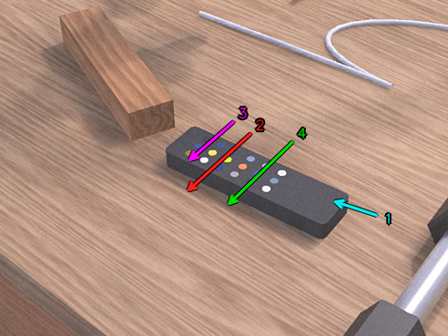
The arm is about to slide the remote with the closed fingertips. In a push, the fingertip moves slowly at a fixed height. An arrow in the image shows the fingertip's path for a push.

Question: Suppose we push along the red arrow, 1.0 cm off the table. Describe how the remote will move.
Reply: It slides, and turns counterclockwise by about 45° (seen from above).
